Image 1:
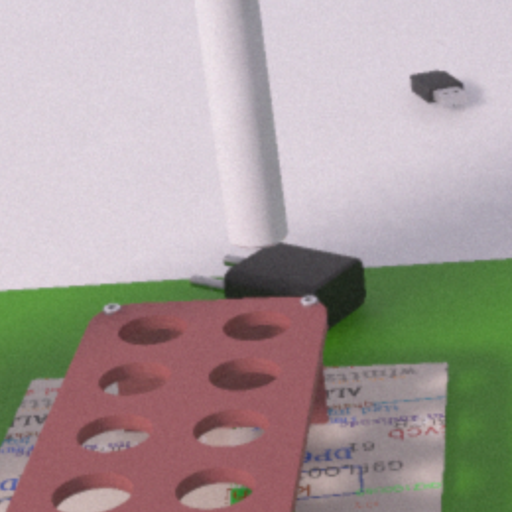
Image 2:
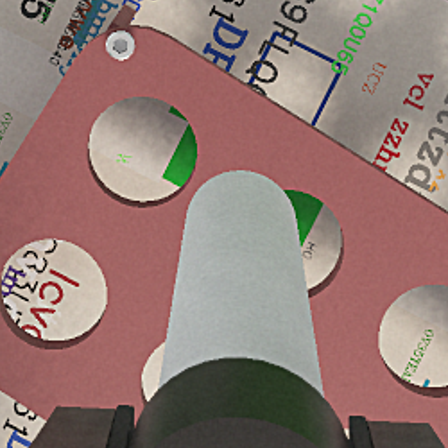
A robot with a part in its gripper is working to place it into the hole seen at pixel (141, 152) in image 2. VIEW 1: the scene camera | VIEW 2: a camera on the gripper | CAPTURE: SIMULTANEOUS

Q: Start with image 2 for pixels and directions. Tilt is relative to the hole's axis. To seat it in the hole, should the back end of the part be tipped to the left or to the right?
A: right
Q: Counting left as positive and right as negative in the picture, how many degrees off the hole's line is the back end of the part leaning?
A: 2°
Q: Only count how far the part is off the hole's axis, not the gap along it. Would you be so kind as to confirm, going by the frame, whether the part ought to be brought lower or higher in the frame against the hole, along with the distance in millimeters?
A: Higher, 3 mm
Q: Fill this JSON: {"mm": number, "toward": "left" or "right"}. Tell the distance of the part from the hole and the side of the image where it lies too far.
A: {"mm": 16, "toward": "right"}
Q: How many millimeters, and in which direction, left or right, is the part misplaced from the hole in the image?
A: 16 mm, right
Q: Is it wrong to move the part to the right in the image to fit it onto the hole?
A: Yes
